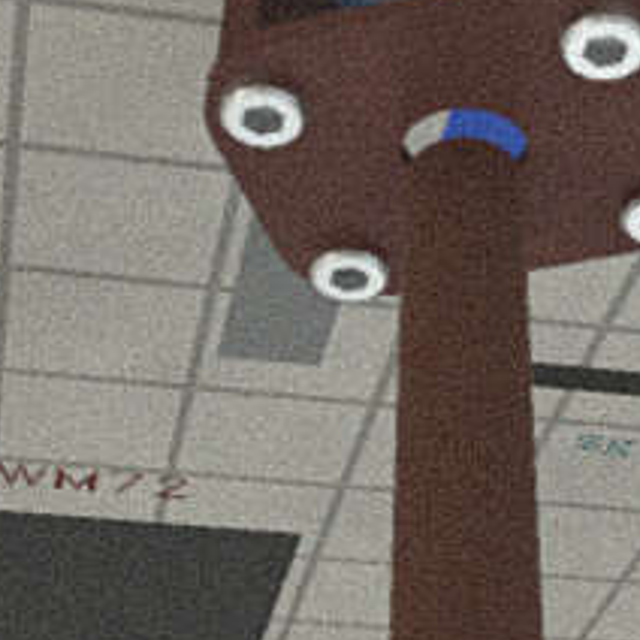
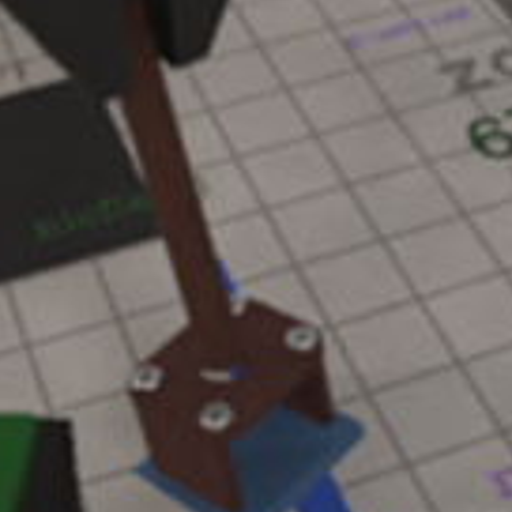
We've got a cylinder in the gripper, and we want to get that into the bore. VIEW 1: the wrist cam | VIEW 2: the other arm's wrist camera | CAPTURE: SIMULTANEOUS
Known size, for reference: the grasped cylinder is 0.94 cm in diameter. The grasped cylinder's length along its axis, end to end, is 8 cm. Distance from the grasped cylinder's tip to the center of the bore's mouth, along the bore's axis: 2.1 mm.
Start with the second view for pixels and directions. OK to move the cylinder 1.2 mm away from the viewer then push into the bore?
Not yet. Swing the cylinder's tail end 3° to the right and 10° toward the viewer, pivoting on its tip. Then make that move, and slide it straight in.
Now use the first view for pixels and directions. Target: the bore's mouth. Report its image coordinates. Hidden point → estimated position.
(464, 153)
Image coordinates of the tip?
(463, 184)
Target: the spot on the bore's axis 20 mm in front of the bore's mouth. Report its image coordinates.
(462, 360)
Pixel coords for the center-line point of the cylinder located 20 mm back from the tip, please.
(464, 360)
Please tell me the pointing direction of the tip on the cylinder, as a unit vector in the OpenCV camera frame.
[-0.01, -0.63, 0.78]
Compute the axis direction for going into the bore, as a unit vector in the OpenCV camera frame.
[0.01, -0.76, 0.65]
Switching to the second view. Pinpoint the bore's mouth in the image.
(223, 363)
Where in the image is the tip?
(224, 360)
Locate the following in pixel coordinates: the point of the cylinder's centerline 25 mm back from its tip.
(192, 257)
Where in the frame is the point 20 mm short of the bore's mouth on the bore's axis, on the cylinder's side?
(206, 291)
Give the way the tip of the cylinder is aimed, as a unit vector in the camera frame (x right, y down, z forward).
[0.21, 0.87, 0.44]
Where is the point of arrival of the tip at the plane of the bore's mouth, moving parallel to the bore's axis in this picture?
(226, 367)
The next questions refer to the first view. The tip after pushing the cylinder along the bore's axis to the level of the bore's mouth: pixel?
(463, 164)
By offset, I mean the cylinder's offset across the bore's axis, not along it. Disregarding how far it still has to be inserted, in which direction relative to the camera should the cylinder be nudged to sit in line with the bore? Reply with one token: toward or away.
toward
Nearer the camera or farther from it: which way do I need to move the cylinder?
Nearer the camera.
